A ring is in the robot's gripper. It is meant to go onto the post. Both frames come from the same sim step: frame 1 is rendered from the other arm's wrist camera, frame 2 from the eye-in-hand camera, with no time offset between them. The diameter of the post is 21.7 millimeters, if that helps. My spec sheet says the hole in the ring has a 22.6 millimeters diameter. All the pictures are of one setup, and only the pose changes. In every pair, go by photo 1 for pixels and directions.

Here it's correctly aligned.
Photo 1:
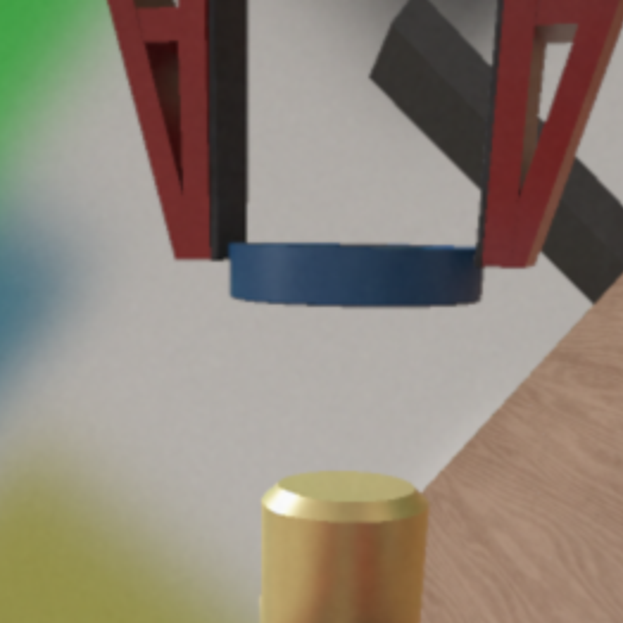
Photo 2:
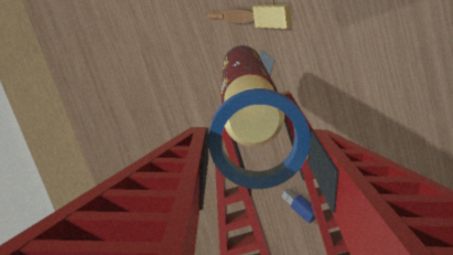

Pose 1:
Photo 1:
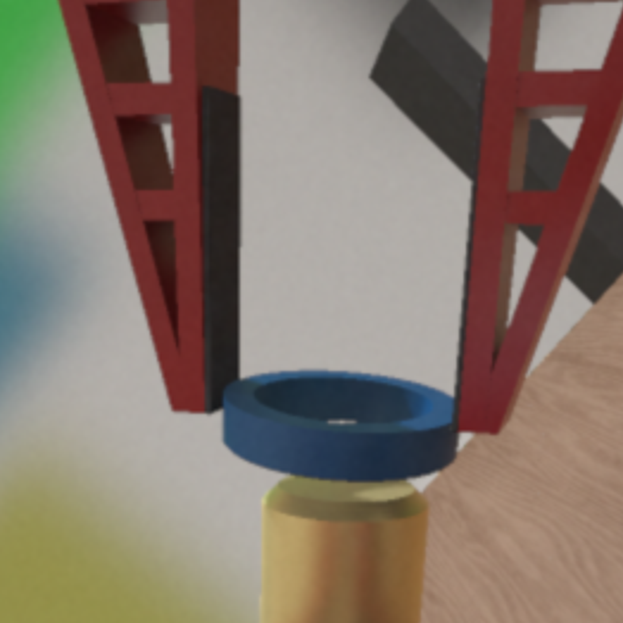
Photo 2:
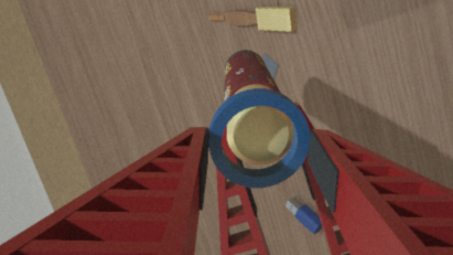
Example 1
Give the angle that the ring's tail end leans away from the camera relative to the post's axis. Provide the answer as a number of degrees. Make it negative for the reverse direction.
-6
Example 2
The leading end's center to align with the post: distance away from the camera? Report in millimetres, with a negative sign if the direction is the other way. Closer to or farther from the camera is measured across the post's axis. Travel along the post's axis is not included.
-1.5
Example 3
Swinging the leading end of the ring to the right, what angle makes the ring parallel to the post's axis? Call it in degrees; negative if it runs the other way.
3
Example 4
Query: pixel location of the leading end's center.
(339, 444)
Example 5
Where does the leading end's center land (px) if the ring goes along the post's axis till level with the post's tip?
(337, 482)

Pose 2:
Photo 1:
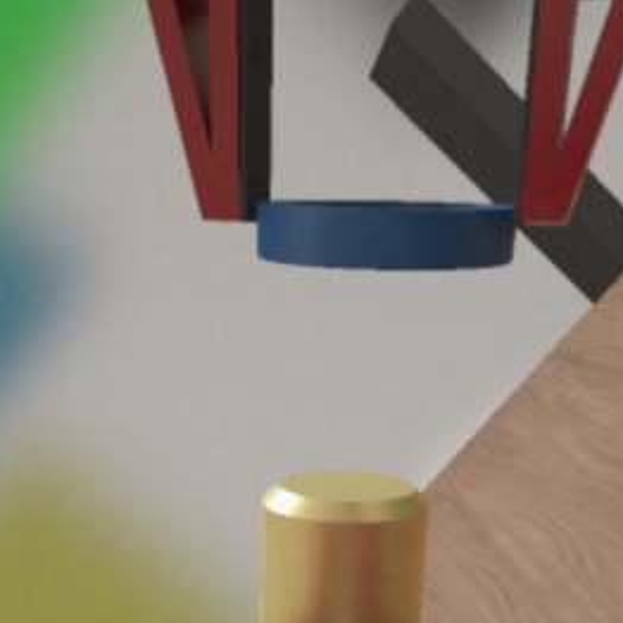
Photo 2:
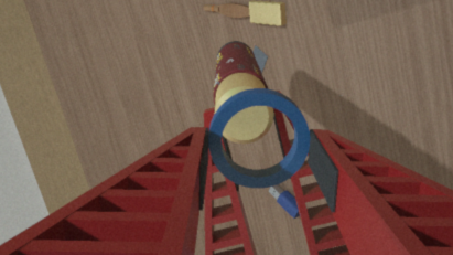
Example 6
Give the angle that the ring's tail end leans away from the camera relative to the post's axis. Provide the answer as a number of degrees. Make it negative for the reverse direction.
-3
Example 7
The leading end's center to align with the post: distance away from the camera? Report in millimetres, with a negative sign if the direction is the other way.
-0.7
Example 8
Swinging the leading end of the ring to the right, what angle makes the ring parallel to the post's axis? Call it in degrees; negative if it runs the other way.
0
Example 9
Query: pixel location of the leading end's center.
(383, 259)
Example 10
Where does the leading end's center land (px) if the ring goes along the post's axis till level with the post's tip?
(371, 485)

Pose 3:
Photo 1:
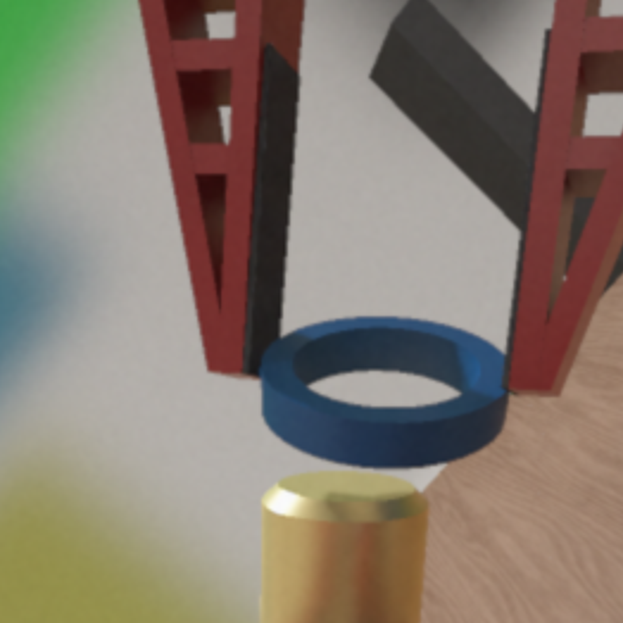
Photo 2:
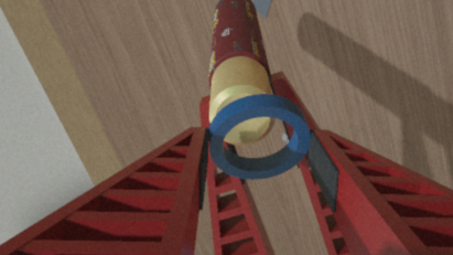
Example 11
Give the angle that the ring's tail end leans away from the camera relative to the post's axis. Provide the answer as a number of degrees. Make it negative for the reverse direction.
-17
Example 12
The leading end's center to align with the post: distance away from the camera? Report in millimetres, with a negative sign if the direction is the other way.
1.0
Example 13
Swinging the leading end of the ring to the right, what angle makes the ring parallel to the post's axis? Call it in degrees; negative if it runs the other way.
1
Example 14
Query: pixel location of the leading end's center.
(382, 410)
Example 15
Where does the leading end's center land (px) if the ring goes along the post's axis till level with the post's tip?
(377, 488)

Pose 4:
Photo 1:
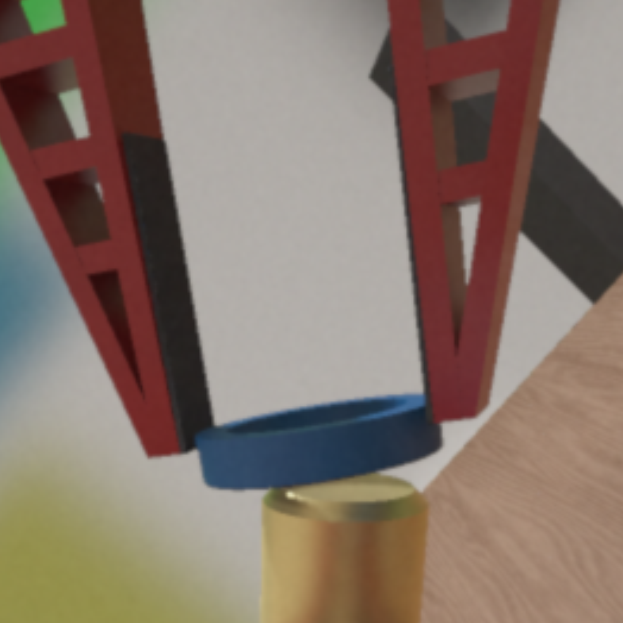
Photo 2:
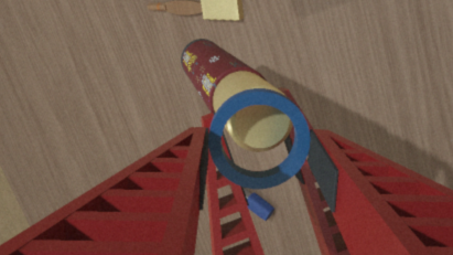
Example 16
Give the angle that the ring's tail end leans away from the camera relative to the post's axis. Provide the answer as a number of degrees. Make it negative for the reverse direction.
3
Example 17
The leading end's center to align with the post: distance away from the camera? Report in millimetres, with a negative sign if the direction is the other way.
3.2
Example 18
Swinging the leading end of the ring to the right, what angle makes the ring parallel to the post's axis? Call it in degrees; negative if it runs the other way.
-10
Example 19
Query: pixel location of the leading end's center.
(322, 463)
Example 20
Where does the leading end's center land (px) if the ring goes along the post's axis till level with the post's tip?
(321, 490)
